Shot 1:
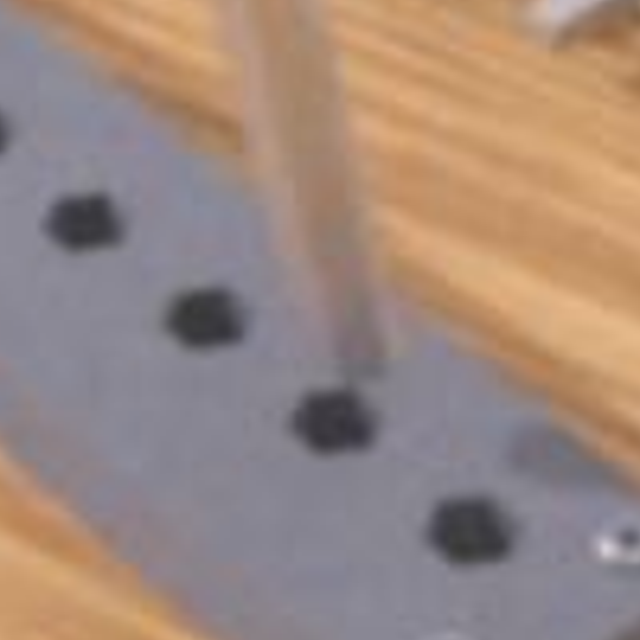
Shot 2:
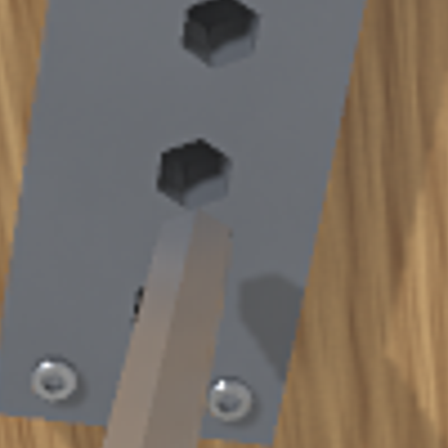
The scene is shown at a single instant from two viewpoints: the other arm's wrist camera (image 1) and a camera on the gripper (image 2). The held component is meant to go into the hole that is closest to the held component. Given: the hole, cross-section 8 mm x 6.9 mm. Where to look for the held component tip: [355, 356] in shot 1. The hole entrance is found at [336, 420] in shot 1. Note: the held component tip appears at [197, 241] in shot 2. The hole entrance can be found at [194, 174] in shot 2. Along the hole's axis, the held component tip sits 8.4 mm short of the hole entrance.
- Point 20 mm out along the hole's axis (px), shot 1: [334, 222]
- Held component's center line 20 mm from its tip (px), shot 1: [310, 171]
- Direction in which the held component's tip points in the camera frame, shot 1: [0.21, 0.59, 0.78]
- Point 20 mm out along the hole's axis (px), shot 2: [210, 290]
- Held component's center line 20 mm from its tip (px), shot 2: [170, 358]
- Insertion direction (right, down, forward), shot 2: [0.01, -0.34, 0.94]
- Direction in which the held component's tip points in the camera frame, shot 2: [0.19, -0.29, 0.94]
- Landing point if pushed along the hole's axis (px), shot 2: [190, 195]
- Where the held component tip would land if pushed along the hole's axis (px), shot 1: [356, 436]
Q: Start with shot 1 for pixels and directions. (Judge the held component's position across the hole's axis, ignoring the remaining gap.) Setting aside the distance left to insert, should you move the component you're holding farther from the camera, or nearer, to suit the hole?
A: Farther
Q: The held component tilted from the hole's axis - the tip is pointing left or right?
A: Right
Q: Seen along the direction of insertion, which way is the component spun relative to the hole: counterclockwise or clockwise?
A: It's spun counterclockwise.
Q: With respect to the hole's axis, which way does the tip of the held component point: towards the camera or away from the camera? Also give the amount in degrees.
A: 6° away
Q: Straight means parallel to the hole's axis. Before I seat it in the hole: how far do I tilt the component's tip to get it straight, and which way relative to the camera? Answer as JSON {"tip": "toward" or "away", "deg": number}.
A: {"tip": "toward", "deg": 6}
